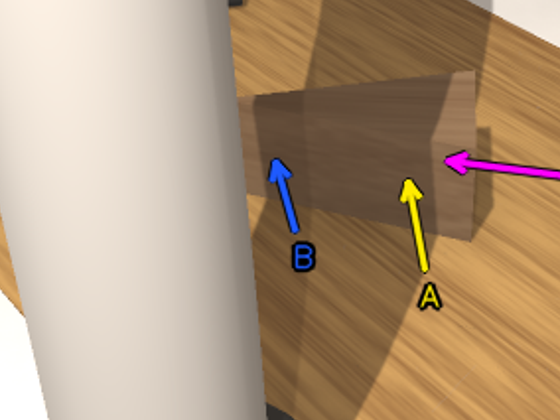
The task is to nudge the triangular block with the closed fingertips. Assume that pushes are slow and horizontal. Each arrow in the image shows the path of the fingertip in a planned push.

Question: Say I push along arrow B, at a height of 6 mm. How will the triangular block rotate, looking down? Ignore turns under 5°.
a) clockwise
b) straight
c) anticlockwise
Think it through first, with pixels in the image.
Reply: The push goes from (295, 230) to (275, 162).
In the image, it goes mostly up.
The center of mass is at (390, 151). Projected to the push's height, it's at (389, 183).
The push's line passes left of the center of mass.
Pushing up, left of the center of mass, turns it clockwise.
Answer: a
